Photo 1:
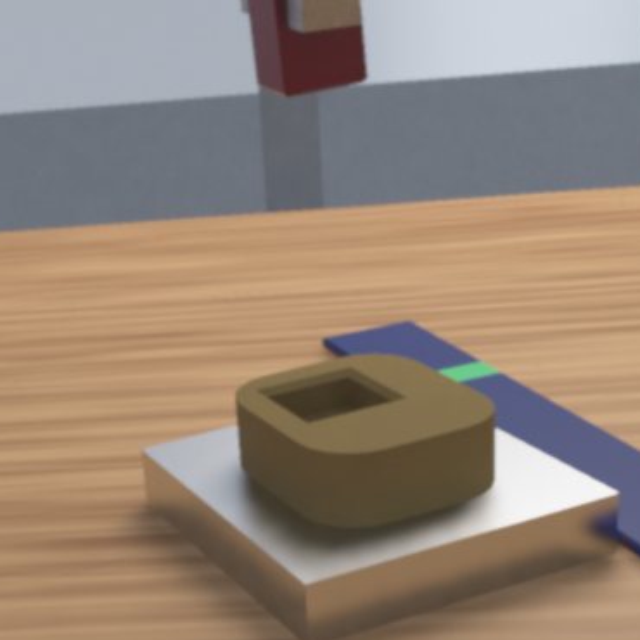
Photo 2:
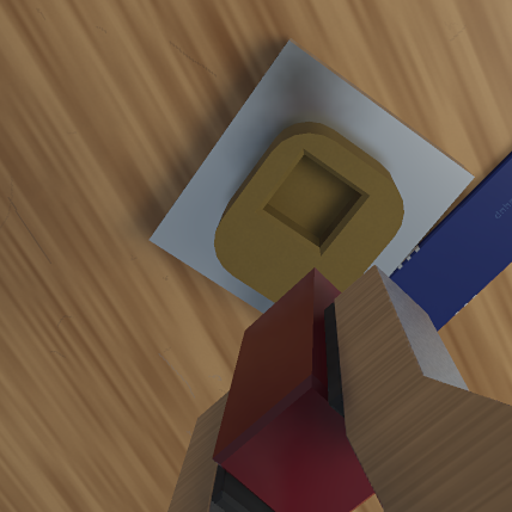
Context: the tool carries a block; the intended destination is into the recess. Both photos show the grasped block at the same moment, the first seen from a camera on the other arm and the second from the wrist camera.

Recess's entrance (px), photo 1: (329, 393)
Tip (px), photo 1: (311, 85)
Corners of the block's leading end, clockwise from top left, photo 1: (262, 87), (334, 73), (362, 82), (287, 97)
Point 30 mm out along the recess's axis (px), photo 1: (322, 252)
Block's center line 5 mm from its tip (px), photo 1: (308, 58)
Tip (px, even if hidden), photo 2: (314, 329)
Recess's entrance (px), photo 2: (312, 203)
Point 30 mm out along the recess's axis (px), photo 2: (312, 249)
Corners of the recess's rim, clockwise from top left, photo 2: (304, 155), (362, 196), (319, 249), (262, 211)
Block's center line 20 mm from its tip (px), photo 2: (312, 407)
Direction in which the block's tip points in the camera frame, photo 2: [0.04, -0.24, 0.97]
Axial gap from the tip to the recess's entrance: 63 mm
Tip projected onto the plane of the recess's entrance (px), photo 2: (311, 202)
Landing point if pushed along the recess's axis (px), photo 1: (327, 393)
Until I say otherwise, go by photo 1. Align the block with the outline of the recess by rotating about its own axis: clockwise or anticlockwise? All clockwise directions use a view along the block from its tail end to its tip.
Anticlockwise
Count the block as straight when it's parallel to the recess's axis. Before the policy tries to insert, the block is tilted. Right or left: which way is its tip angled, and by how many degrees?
Right, 3 degrees
